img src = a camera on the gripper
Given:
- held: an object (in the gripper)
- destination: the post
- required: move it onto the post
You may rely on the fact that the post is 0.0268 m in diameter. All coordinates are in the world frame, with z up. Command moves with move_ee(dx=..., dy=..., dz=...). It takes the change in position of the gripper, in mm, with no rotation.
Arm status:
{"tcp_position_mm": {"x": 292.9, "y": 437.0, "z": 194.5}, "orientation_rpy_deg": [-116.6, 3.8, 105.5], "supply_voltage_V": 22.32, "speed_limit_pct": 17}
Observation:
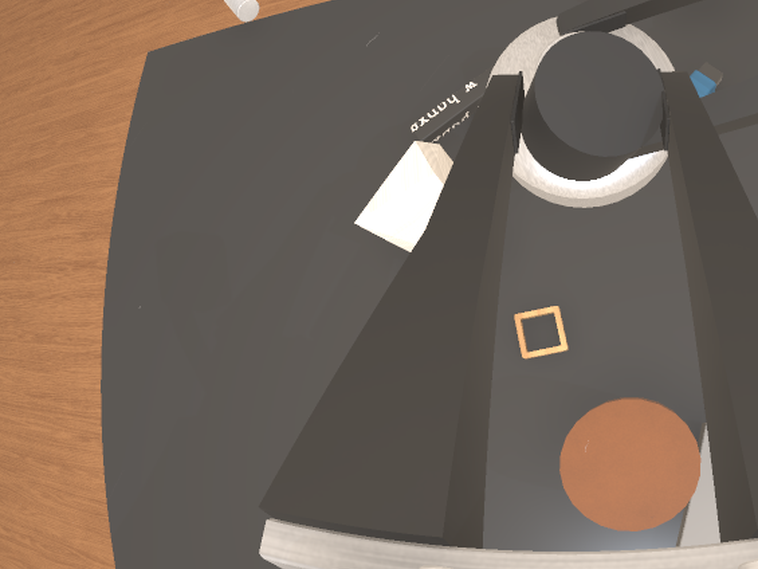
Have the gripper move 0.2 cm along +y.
move_ee(dx=0.0, dy=2.0, dz=0.0)
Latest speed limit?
17%
